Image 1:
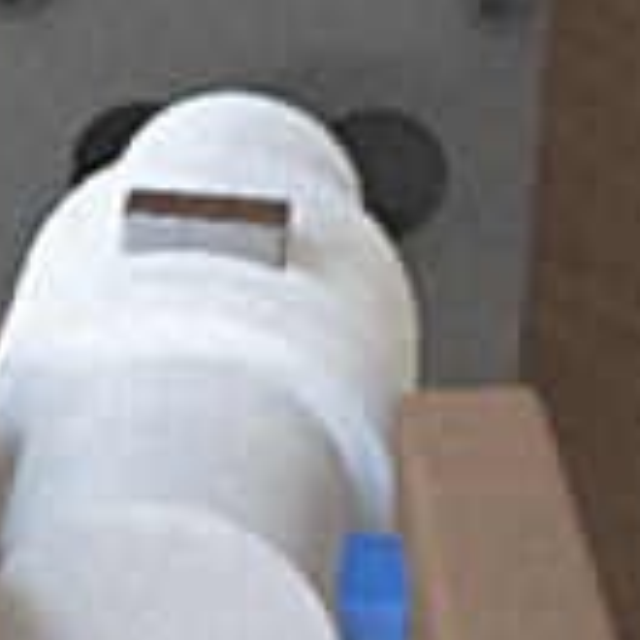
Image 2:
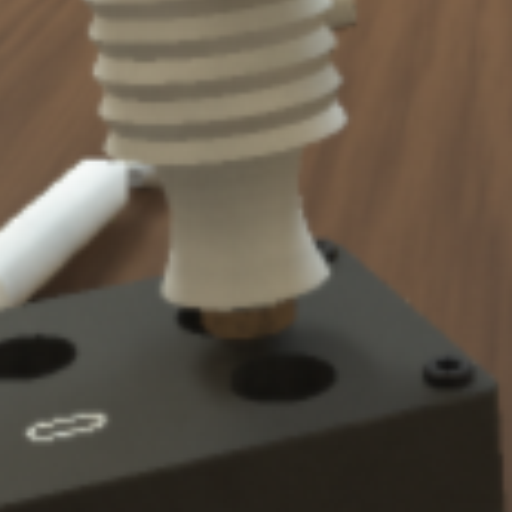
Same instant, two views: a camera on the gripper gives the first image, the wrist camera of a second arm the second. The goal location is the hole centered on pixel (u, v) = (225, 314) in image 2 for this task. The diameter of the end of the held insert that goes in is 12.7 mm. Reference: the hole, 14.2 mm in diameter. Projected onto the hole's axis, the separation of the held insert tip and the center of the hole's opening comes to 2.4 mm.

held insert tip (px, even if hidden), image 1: (243, 179)
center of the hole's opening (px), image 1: (143, 170)
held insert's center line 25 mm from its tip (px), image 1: (218, 318)
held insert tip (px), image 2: (250, 322)
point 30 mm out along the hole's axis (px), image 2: (207, 110)
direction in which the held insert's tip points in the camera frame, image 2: [0.14, 0.98, 0.12]
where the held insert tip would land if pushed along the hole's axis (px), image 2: (252, 339)
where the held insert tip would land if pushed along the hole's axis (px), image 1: (242, 168)
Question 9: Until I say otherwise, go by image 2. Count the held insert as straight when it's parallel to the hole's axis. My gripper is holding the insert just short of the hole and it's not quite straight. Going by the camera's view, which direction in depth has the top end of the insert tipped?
Away from the camera
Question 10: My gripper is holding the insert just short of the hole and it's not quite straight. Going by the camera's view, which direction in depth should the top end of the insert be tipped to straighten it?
Toward the camera
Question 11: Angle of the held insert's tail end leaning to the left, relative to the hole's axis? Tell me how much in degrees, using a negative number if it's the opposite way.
+3
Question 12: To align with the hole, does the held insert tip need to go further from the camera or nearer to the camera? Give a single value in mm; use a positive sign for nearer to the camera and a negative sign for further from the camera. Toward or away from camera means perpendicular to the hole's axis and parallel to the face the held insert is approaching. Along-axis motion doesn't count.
-8.9
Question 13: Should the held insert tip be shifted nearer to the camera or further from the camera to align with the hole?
further
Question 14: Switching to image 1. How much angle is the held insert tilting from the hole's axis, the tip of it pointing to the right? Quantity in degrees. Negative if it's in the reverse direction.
+7
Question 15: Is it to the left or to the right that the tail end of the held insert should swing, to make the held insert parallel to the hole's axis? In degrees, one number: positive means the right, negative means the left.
+7
